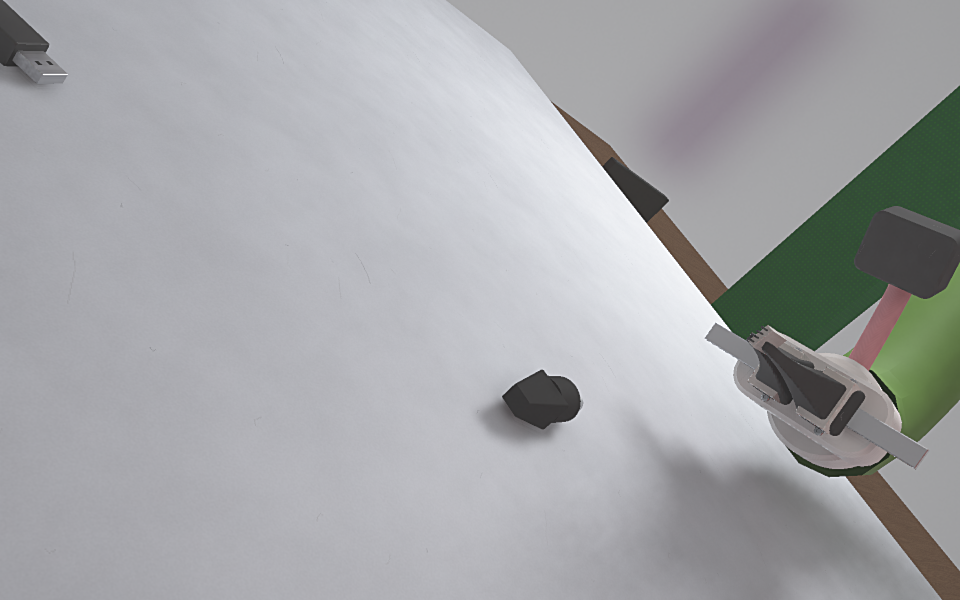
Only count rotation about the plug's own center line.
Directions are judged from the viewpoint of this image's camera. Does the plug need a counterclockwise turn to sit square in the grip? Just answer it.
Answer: yes
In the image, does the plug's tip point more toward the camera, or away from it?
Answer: toward
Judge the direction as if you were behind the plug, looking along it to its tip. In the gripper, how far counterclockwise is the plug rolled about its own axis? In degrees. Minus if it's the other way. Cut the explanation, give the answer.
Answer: 19
